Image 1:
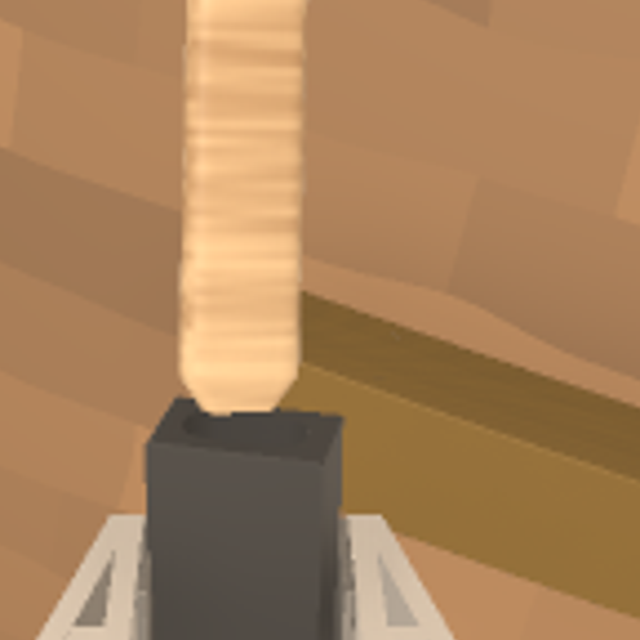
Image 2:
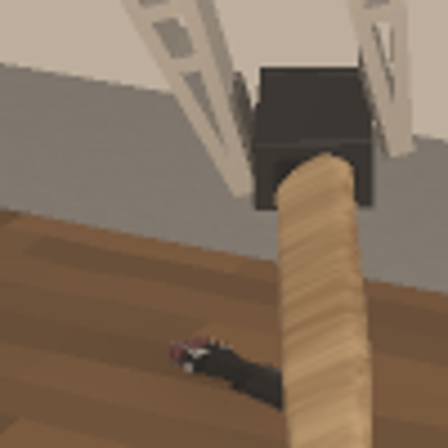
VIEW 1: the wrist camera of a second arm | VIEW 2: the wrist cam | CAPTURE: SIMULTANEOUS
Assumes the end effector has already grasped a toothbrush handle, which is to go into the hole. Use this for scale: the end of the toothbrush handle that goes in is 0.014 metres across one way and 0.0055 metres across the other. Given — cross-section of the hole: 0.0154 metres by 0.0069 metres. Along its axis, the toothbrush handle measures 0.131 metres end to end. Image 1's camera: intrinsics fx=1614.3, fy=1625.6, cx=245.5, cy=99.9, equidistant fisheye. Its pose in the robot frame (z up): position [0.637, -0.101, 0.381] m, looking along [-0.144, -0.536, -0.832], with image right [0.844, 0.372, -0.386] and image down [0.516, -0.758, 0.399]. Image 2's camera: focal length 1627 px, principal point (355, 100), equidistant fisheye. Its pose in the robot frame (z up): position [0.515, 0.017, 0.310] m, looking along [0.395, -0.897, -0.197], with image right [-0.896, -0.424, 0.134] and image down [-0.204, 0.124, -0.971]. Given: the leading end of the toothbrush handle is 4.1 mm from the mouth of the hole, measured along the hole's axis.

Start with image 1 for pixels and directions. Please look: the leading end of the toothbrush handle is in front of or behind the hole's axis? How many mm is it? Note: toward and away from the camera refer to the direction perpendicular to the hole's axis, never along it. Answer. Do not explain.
In front, 3.0 mm
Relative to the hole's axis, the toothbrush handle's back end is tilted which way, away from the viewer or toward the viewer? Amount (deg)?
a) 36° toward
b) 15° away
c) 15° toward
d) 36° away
b
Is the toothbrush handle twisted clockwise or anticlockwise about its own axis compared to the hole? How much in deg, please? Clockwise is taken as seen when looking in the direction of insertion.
Anticlockwise, 30°
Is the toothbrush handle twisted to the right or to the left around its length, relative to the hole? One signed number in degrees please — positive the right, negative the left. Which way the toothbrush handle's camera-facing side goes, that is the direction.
30
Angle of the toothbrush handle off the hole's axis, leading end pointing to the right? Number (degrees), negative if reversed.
-1
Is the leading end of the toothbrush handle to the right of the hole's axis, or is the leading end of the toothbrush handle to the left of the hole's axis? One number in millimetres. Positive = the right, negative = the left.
-0.8
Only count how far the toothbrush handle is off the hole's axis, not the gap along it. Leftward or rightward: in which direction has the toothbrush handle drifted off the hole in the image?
Leftward
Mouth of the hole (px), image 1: (245, 428)
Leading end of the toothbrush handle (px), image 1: (238, 409)
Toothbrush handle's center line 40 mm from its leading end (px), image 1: (246, 57)
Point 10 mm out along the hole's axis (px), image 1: (245, 351)
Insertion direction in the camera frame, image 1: [0.00, 0.96, 0.29]
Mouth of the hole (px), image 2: (313, 176)
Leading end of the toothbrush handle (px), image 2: (313, 168)
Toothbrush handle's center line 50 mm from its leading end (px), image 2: (326, 376)
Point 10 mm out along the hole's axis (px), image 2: (312, 199)
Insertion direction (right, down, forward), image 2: [-0.01, -0.34, 0.94]
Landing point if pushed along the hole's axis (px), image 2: (313, 159)
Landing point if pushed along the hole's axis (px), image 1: (238, 440)
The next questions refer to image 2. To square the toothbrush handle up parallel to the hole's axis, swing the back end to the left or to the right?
Left
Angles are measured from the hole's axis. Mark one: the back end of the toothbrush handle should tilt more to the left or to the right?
left
